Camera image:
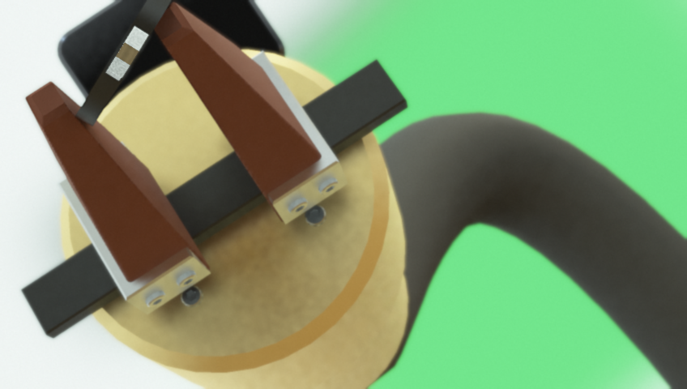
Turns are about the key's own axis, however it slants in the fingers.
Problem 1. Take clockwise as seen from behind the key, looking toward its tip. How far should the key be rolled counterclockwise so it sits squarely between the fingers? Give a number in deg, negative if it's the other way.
25.0
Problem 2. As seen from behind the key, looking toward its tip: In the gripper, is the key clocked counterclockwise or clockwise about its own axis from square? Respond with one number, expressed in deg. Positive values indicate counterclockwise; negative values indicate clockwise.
-25.0
